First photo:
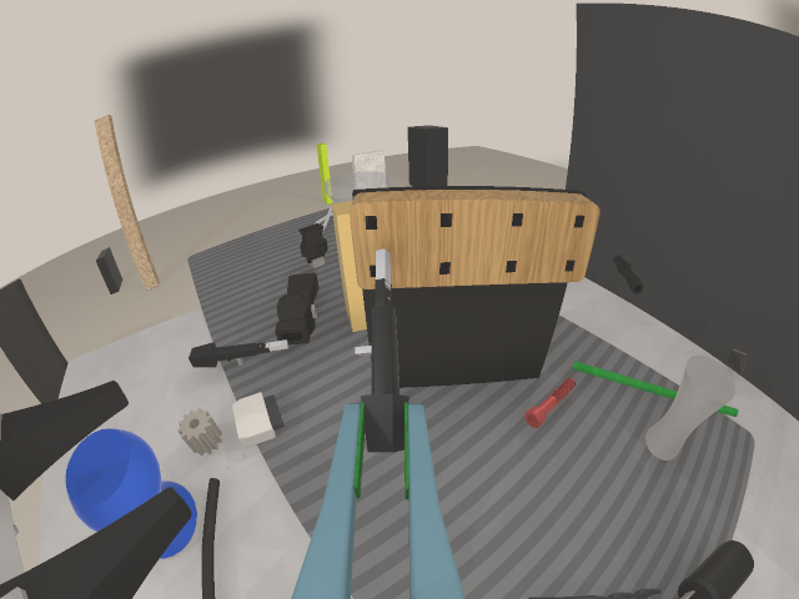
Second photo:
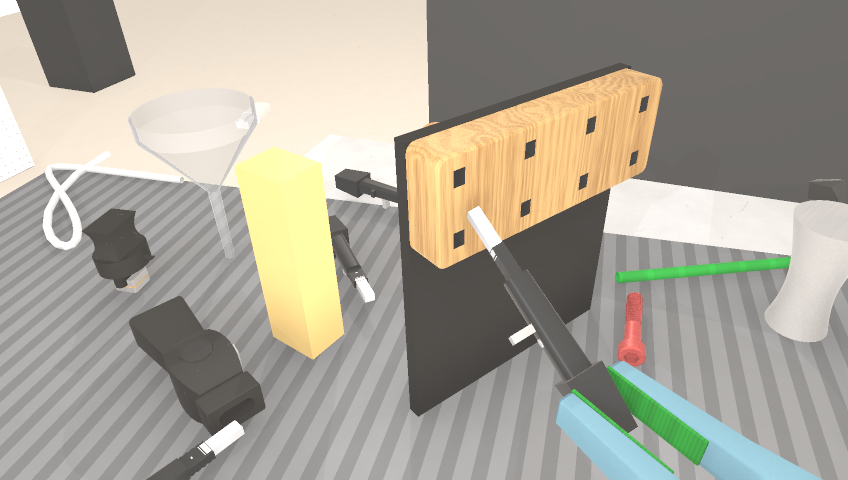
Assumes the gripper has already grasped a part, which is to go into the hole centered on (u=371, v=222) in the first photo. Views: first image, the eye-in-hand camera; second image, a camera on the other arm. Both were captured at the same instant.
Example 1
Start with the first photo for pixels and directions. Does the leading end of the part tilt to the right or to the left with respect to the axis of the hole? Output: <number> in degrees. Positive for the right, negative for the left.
-5
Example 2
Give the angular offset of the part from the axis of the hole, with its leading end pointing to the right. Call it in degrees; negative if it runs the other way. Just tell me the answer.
-5
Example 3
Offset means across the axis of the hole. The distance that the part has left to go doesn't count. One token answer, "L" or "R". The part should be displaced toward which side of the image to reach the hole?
L
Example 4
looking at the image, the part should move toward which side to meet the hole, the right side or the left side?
the left side
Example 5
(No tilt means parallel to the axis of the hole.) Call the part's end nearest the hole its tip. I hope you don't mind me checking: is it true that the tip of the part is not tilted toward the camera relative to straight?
No
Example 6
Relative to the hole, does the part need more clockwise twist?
Yes.
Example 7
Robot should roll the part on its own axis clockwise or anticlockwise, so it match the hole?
clockwise
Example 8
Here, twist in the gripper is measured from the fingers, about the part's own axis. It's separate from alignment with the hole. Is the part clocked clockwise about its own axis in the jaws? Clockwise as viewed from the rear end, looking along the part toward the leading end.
No
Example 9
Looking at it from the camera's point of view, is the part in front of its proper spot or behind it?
behind
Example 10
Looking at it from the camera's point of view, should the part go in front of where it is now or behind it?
front
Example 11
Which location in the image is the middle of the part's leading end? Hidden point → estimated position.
(383, 252)
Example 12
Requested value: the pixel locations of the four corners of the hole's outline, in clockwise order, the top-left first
(364, 216), (376, 215), (377, 229), (366, 229)
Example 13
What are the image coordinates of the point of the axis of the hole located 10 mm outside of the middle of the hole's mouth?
(369, 232)
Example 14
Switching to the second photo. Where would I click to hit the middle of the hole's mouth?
(459, 177)
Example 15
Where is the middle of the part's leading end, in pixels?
(472, 211)
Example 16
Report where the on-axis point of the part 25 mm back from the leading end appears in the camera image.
(515, 277)
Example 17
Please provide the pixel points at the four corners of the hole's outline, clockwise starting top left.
(453, 171), (465, 166), (465, 184), (453, 188)
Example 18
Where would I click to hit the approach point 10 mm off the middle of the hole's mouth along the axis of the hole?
(481, 190)
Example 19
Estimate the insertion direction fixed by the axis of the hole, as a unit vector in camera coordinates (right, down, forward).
[-0.60, -0.43, 0.67]
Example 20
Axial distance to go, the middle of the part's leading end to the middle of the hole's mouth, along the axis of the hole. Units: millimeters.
1.8 mm
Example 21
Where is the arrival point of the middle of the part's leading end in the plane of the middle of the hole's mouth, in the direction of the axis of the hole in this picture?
(468, 209)
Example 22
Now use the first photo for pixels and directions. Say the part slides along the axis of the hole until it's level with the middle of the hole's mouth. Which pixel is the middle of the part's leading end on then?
(383, 250)
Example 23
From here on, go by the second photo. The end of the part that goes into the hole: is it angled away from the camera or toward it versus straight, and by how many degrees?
Toward the camera, 24°
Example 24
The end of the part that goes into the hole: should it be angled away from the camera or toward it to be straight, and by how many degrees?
Away from the camera, 24°
